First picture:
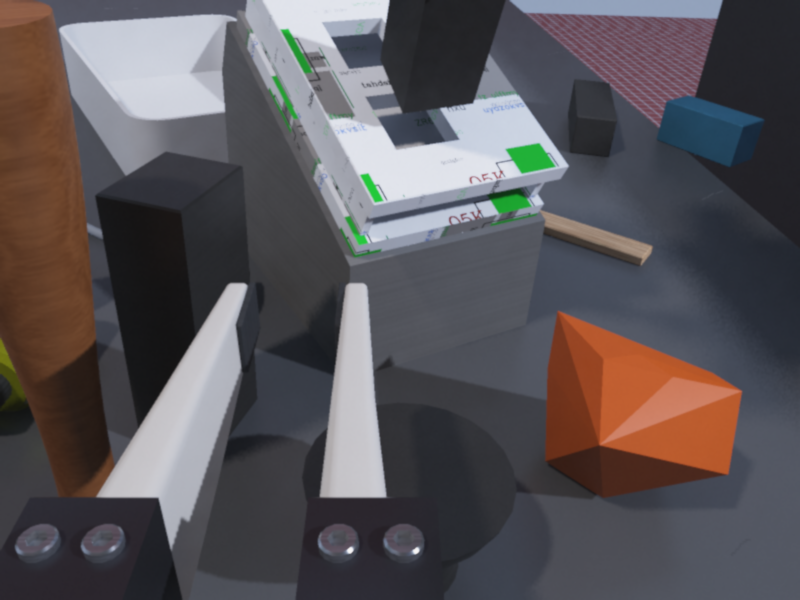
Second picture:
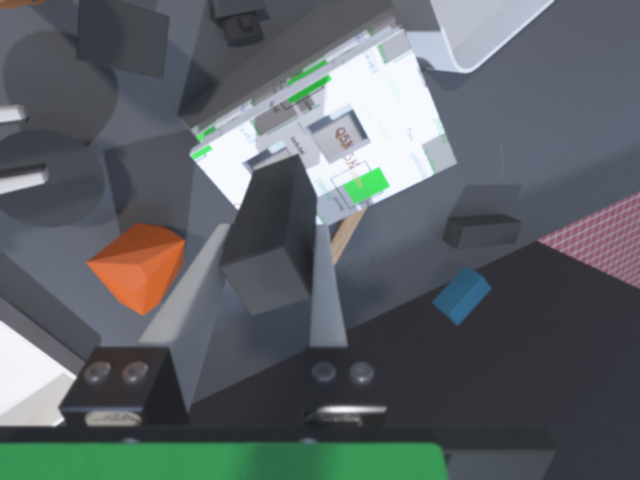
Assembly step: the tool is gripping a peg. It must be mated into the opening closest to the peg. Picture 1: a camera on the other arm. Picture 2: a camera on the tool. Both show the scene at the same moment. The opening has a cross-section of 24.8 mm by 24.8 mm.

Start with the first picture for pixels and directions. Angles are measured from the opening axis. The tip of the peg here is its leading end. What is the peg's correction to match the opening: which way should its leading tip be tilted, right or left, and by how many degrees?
Left, 6.3 degrees
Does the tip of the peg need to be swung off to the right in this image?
No.
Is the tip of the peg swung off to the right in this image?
Yes.
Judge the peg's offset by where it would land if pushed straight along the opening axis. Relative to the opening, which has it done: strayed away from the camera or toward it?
away
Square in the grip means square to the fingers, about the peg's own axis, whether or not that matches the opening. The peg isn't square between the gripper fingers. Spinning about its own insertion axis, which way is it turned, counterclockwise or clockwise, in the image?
counterclockwise
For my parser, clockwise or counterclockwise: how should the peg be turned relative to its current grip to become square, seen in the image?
clockwise
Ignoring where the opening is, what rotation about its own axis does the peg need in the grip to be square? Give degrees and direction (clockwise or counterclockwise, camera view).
21.5° clockwise
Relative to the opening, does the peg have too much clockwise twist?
Yes.
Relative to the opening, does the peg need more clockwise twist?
No.
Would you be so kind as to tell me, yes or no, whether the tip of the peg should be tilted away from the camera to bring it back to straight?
No
